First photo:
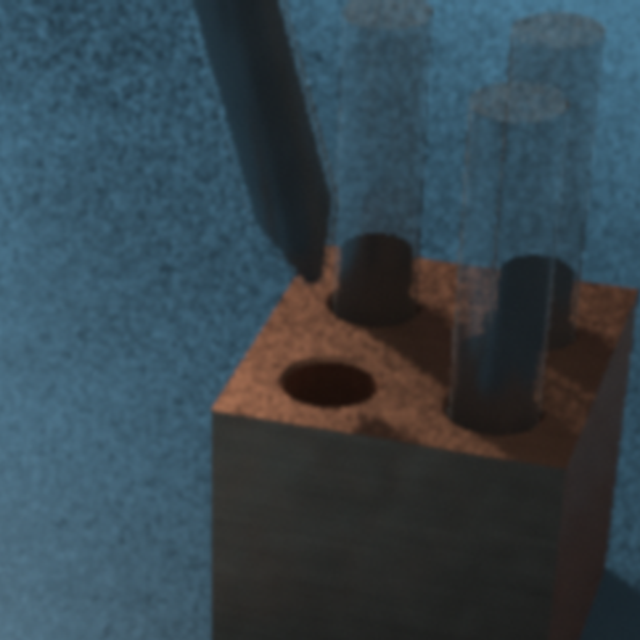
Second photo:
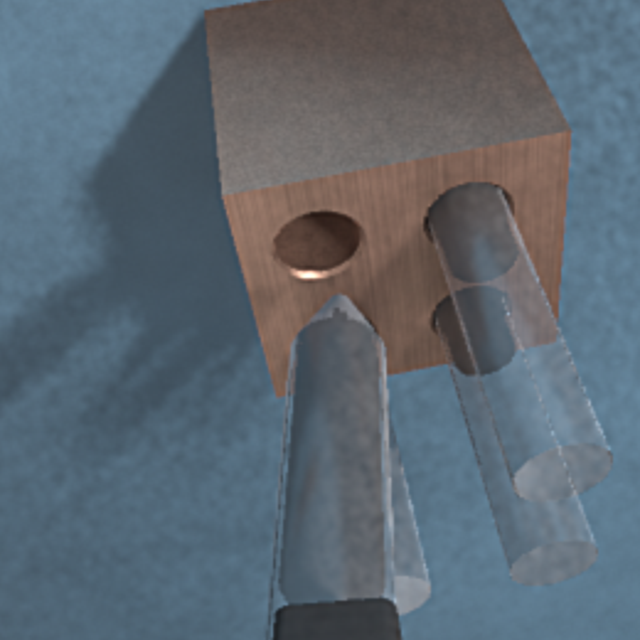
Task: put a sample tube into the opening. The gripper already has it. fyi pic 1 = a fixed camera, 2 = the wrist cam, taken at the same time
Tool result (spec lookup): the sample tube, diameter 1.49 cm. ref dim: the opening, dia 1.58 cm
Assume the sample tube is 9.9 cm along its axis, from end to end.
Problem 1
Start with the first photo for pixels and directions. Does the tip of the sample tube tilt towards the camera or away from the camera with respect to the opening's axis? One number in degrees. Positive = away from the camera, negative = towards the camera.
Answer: 4
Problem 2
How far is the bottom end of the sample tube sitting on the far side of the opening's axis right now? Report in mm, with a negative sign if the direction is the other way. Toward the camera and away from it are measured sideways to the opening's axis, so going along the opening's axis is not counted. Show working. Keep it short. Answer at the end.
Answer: The first photo: tip at [313, 281], opening at [330, 381]
The second photo: tip at [339, 303], opening at [318, 245]
Let g be the gap along the axis, d the offset away from the first photo's camera, and s the offset to the right in the first photo
s ≈ -3.2 mm
In the first photo it looks 16.5 mm out along the axis: 0.86 g + 0.52 d = 16.5
In the second photo it looks 1.4 mm across the axis (right is positive): 0.97 d + 0.26 s = 1.4
Solving: g = 17.8 mm, d = 2.3 mm
Answer: 2.3
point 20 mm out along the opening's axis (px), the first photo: [333, 276]
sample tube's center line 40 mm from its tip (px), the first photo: [254, 70]
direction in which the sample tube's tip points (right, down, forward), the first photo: [0.30, 0.73, 0.61]
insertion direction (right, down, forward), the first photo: [0.05, 0.80, 0.60]
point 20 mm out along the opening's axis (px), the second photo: [335, 328]
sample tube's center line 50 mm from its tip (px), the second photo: [333, 547]
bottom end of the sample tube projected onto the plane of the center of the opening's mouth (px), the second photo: [324, 229]
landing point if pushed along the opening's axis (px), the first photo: [311, 373]
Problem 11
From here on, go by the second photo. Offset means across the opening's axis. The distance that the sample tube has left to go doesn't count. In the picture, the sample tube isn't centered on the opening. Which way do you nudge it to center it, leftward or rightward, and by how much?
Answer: Leftward, 1.5 mm
